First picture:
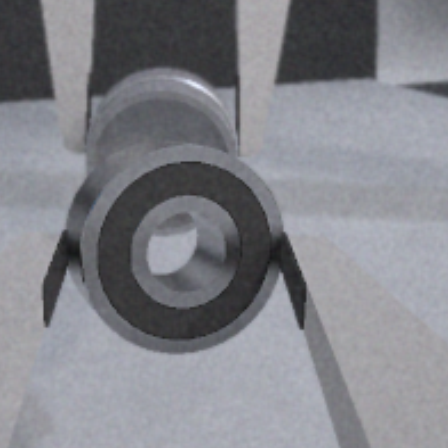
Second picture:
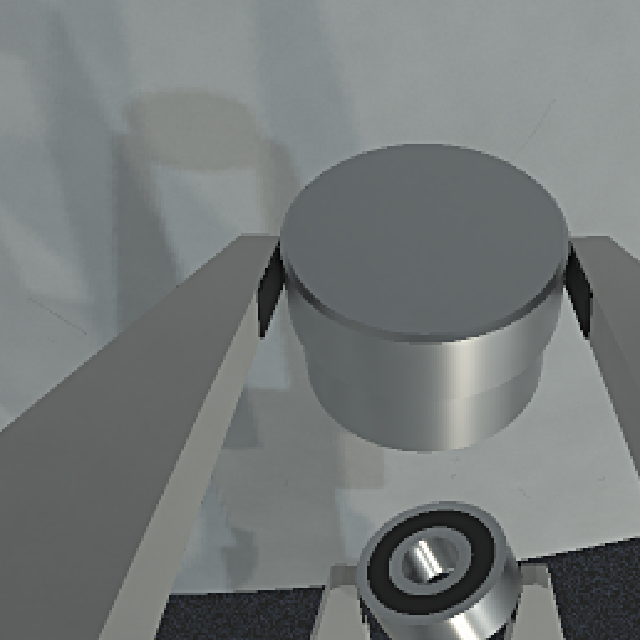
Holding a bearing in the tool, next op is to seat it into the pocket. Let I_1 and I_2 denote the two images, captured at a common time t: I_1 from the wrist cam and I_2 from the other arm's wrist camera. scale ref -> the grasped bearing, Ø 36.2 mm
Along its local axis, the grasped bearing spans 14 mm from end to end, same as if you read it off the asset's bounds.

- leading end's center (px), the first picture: (161, 238)
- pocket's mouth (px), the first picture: (161, 165)
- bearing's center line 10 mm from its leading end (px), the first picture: (179, 247)
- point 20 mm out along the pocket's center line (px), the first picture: (159, 187)
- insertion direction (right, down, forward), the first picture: [-0.04, -0.15, 0.99]
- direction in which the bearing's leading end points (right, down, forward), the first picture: [-0.35, 0.03, 0.94]
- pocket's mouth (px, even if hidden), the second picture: (424, 354)
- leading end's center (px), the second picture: (430, 560)
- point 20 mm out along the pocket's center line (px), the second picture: (424, 419)
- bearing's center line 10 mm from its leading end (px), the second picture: (443, 582)
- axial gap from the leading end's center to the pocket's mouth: 71.1 mm
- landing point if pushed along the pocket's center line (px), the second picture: (432, 381)
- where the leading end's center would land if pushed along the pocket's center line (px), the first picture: (166, 144)
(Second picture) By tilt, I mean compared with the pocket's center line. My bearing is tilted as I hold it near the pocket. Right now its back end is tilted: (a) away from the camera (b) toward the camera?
b
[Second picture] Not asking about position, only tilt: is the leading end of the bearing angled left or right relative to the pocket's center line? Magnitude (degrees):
left, 18°
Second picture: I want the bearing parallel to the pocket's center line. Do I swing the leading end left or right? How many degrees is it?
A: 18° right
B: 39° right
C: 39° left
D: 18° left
A
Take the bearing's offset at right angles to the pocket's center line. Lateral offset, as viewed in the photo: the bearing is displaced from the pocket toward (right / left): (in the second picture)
Right
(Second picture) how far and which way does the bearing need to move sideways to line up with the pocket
1.4 mm left
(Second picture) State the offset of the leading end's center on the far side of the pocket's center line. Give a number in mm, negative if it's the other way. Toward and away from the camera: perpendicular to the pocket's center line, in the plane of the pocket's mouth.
-5.9
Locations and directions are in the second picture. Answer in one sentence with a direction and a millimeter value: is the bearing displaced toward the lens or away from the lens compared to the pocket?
It is displaced 5.9 mm toward the lens.
